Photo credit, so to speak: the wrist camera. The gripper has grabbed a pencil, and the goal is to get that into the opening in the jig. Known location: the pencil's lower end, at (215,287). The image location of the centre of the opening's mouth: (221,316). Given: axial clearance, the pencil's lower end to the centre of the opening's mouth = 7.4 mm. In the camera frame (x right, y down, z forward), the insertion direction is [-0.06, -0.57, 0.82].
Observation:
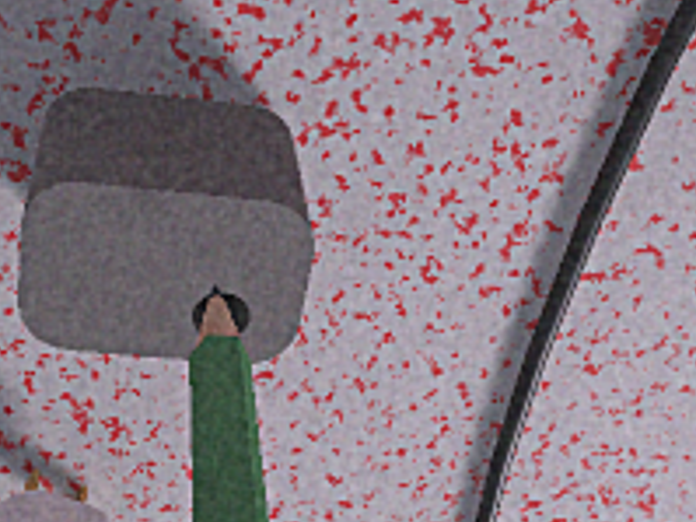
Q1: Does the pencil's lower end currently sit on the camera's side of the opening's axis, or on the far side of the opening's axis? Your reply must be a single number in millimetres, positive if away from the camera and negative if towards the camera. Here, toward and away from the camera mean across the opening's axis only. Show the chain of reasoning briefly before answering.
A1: Leading end at (215,287), opening at (221,316)
Gap along the axis ≈ 7.4 mm
Pushed straight in, it lands at (213,264)
Its miss has a component of 52.5 px towards the camera
Scale that way ≈ 4.64 px/mm
Offset = 52.5 / 4.64 = 11.3 mm
Final answer: -11.3
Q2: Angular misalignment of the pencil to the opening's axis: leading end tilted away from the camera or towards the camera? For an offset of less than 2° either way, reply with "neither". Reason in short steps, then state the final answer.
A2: If it were straight, the pencil would be seen about 33° from end-on
It's seen about 28° from end-on
Its rear end leans 33 - 28 = 5° towards the camera, so its leading end points away from the camera
Final answer: away
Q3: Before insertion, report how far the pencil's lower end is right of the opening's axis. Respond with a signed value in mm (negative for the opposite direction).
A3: -0.8
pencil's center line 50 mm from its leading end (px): (227,465)
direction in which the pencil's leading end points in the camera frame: [-0.06, -0.50, 0.86]
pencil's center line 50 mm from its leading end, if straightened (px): (227,489)
